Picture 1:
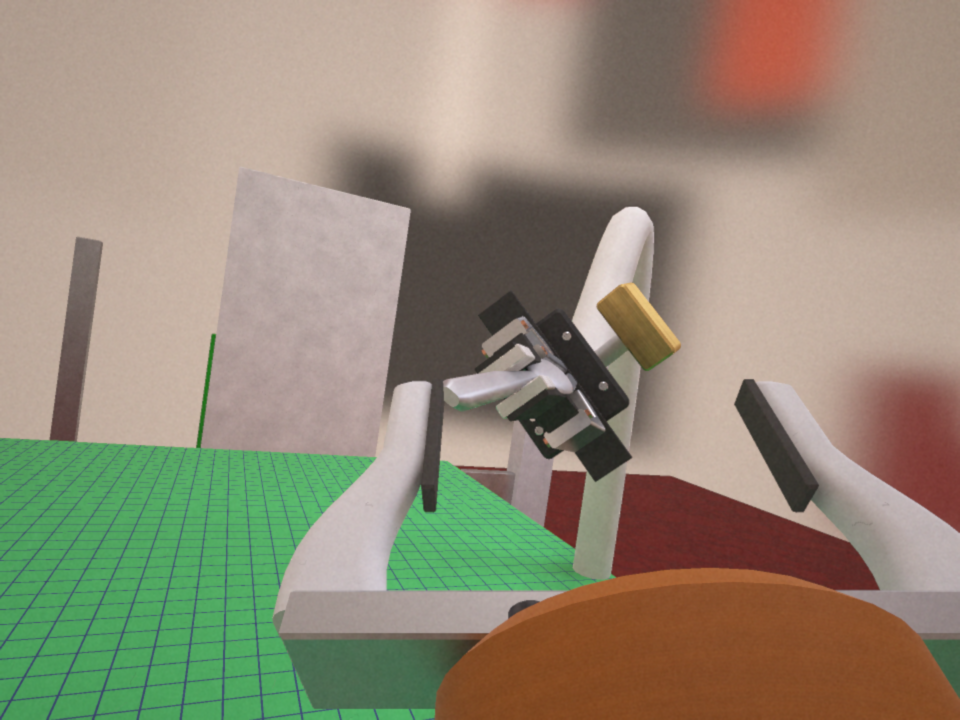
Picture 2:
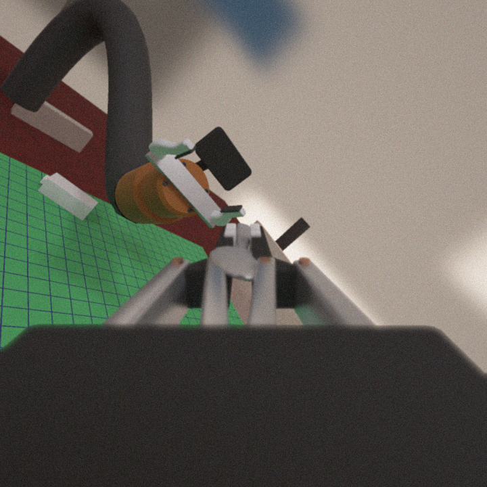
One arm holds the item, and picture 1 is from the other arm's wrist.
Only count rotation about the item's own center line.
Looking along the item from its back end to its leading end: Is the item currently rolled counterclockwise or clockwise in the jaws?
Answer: clockwise
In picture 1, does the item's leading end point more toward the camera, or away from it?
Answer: toward
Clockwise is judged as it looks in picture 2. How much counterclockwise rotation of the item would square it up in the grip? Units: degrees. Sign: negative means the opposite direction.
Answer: 15.6
